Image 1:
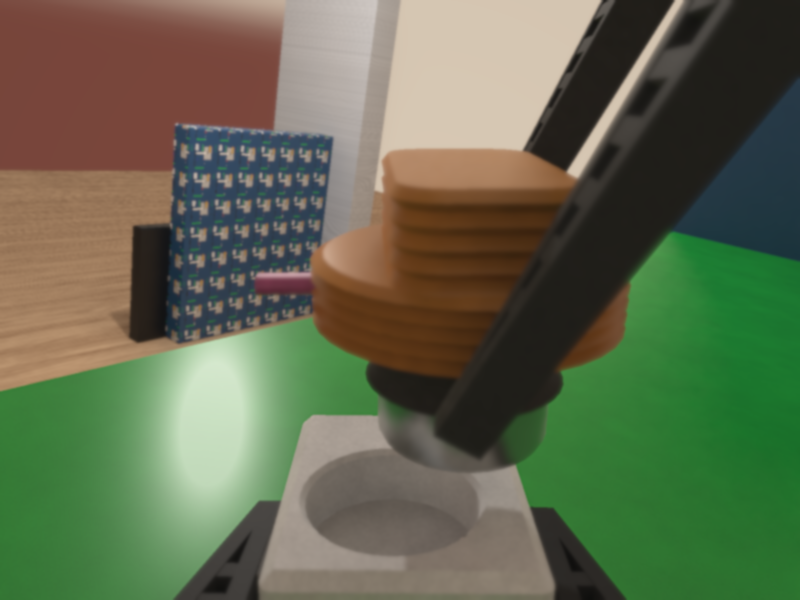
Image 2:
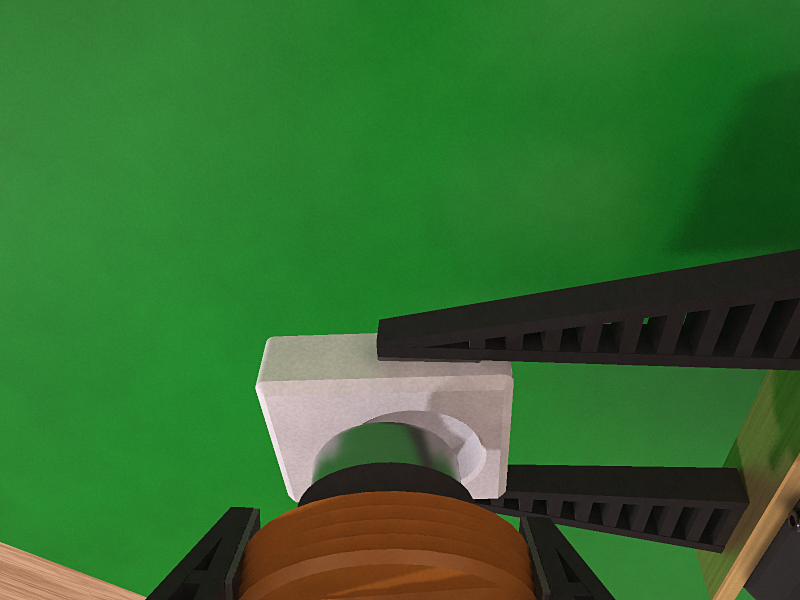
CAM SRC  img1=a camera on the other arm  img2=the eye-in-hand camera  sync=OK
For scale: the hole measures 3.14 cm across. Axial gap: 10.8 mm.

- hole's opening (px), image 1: [392, 495]
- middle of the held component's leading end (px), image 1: [460, 427]
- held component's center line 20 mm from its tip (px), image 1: [465, 325]
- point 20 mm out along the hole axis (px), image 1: [394, 393]
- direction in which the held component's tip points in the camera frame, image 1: [-0.01, 0.94, 0.33]
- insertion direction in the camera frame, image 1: [-0.02, 0.96, 0.29]
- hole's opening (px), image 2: [414, 456]
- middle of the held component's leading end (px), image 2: [385, 465]
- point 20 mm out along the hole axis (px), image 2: [414, 536]
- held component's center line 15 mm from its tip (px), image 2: [386, 531]
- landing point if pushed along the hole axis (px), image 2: [387, 423]
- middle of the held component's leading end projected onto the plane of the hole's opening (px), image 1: [458, 479]

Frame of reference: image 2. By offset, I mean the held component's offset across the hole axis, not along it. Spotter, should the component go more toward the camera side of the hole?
No

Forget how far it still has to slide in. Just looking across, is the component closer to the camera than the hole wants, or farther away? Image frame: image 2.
closer

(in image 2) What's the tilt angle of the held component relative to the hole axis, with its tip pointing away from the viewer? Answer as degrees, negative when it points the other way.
0

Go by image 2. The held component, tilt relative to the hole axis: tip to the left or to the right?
left

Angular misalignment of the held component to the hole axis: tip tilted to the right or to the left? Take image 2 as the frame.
left

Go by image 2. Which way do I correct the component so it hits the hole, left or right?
right

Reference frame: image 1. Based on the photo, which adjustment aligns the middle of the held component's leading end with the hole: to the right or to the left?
left

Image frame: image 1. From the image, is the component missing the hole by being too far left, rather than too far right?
No

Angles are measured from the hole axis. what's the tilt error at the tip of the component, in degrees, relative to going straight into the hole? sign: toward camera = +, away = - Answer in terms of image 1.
-2°

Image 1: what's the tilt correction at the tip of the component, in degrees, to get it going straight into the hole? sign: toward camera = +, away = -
+2°
